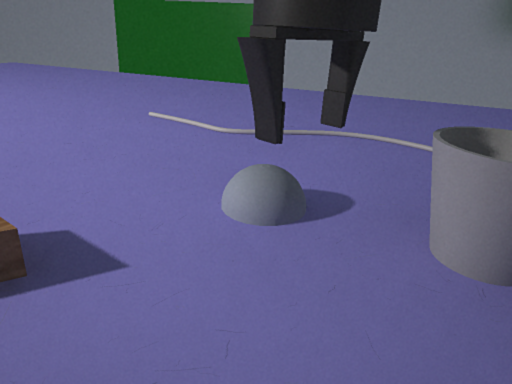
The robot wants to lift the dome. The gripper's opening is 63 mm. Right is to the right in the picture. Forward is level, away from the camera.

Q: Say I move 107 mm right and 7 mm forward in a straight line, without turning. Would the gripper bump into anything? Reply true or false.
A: true
